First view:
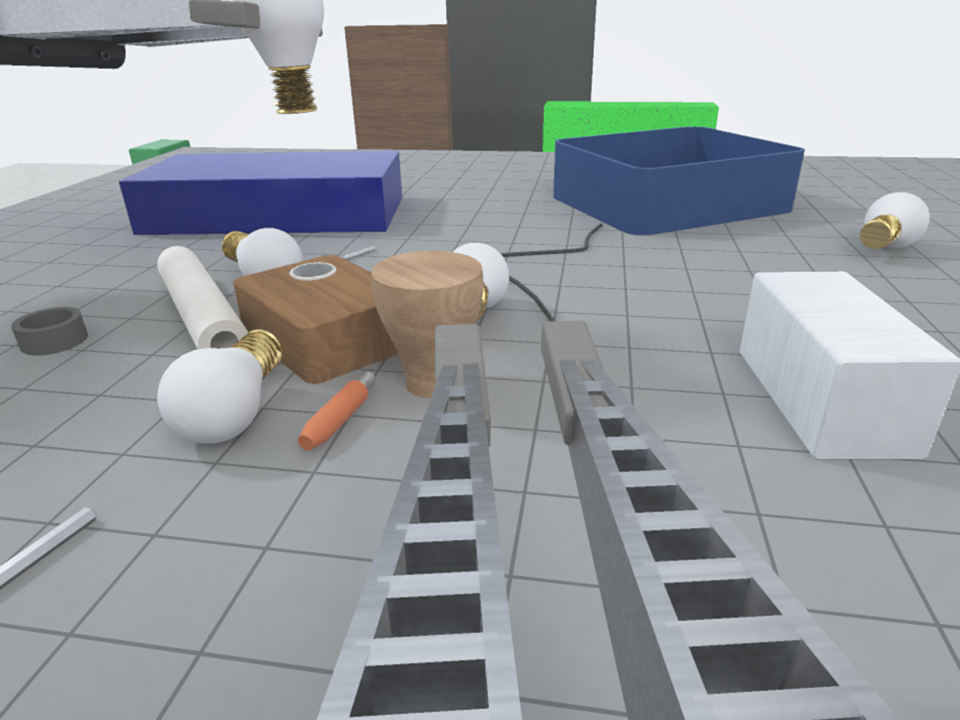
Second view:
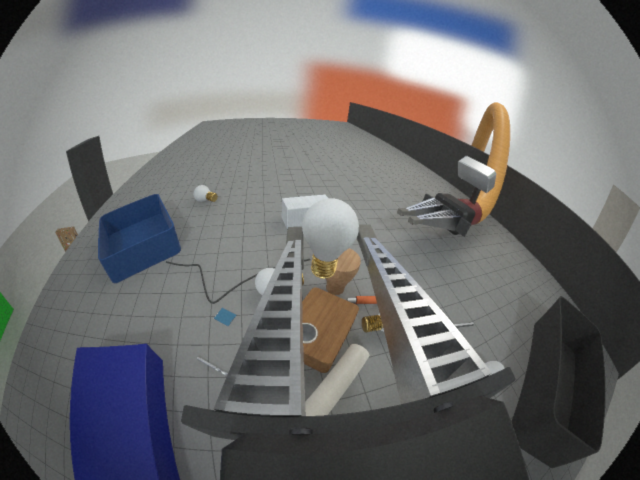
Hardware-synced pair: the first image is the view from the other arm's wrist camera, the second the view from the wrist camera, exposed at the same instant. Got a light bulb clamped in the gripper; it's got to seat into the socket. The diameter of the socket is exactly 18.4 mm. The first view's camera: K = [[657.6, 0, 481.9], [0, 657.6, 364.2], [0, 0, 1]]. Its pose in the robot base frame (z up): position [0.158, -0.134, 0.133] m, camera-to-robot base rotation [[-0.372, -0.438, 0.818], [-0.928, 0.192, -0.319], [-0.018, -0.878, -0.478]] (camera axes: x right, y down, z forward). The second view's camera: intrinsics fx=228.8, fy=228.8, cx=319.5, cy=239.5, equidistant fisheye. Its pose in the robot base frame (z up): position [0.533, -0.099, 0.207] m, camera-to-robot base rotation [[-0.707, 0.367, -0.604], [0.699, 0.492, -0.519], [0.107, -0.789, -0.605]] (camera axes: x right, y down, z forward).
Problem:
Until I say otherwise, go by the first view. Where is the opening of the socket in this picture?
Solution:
(312,270)
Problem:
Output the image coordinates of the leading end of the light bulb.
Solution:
(297,111)
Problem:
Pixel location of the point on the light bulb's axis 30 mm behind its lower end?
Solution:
(282,27)
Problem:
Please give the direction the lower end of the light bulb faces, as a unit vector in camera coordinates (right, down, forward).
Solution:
[0.05, 0.88, 0.47]
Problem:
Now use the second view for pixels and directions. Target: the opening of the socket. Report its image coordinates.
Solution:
(305,332)
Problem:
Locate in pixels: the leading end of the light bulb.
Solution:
(323,270)
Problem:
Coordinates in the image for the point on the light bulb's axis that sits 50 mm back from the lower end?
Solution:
(333,207)
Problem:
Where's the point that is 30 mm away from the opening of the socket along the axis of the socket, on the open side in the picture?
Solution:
(308,314)
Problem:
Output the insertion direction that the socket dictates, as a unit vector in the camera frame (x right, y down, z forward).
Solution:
[-0.11, 0.79, 0.60]
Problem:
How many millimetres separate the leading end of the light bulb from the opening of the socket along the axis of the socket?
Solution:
70.6 mm
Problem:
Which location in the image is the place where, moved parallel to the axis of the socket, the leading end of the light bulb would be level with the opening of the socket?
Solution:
(313,323)
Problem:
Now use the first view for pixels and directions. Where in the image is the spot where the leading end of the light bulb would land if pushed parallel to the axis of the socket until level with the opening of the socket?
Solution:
(321,277)
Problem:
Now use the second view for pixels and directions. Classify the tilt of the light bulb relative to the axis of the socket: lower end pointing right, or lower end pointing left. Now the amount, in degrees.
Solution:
0 deg
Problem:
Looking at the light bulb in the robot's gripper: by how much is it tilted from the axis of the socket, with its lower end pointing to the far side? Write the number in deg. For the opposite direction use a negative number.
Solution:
2
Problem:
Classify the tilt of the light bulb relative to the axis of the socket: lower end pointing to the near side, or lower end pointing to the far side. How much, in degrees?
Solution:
Far side, 2 deg
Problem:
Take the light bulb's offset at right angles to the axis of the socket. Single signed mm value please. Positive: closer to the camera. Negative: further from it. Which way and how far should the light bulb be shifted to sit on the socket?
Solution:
10.2
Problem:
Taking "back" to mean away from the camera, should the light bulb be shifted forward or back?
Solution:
forward
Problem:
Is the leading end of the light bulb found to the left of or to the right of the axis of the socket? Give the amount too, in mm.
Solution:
Right, 6.1 mm
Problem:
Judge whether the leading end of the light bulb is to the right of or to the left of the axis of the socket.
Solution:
Right
